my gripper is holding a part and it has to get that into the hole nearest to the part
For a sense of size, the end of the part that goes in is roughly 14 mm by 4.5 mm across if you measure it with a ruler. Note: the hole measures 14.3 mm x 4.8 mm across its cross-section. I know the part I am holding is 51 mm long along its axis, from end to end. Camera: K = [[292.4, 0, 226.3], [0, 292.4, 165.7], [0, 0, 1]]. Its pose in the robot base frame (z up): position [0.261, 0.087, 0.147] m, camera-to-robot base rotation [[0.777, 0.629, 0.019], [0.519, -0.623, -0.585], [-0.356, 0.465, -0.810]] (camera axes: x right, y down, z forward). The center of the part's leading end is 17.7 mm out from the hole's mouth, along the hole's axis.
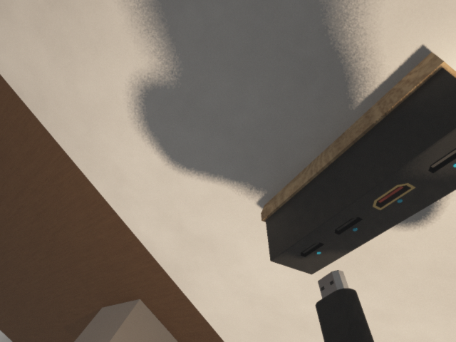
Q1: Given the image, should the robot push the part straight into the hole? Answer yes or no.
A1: No. Tilt the part's rear end 2.0° toward the camera, pivoting on its leading end. Turn it 6.7° clockwise, as seen from its rear end. Shift the part 4.8 mm left and 5.8 mm away from the camera. Then slide it straight in.
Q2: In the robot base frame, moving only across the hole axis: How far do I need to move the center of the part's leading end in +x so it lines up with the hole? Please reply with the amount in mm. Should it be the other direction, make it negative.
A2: +1.3
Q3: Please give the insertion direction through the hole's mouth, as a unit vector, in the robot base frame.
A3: [-0.42, 0.00, -0.91]
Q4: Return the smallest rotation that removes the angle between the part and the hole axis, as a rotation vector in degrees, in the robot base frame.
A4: [0, -3, 0]
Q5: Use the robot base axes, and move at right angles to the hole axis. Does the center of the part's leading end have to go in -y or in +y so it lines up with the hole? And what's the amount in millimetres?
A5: 7.4 mm -y
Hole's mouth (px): (310, 249)
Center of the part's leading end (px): (328, 276)
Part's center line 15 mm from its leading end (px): (339, 312)
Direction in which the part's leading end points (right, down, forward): [-0.04, -0.70, 0.71]
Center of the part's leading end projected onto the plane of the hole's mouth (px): (319, 241)
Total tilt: 2.8°
